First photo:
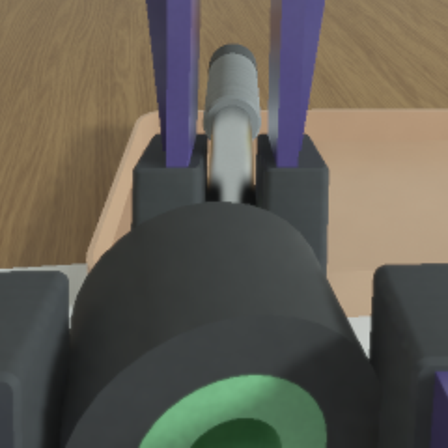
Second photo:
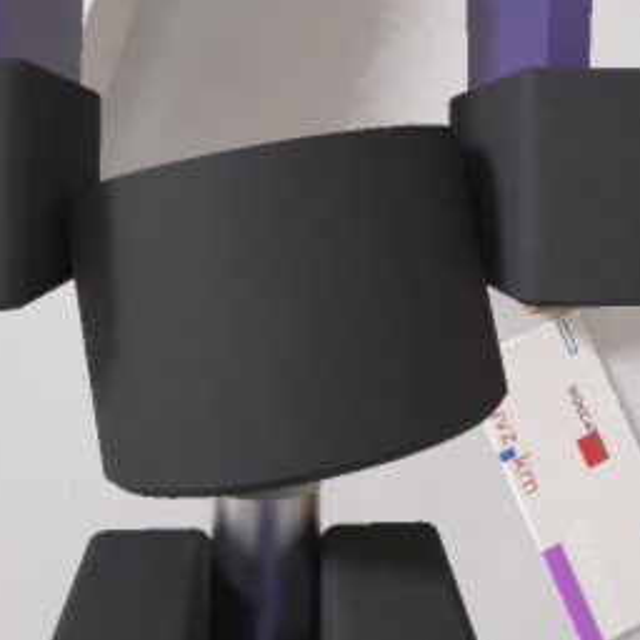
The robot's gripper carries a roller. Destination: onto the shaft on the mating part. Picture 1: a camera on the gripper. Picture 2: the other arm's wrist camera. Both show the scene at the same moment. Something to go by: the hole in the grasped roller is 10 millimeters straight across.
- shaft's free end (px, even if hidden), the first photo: (229, 293)
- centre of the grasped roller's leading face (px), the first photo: (202, 312)
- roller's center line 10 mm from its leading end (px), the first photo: (214, 371)
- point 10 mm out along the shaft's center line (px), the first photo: (228, 347)
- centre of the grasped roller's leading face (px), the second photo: (310, 430)
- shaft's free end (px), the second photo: (266, 485)
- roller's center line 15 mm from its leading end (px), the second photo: (277, 246)
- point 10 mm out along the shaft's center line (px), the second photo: (268, 357)
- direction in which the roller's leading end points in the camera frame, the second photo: [0.19, 0.98, -0.12]
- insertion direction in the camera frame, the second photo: [0.00, 0.99, -0.14]
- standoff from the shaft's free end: 4.2 mm
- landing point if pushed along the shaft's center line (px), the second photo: (310, 485)
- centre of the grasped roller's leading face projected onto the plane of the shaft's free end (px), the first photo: (203, 291)

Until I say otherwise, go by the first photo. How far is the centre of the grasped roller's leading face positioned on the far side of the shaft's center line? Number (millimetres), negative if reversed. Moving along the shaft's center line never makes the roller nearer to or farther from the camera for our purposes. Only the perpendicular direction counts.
-0.3

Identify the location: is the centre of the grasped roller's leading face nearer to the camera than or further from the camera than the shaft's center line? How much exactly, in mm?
0.3 mm nearer

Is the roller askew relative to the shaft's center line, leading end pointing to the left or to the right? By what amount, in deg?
11 degrees left
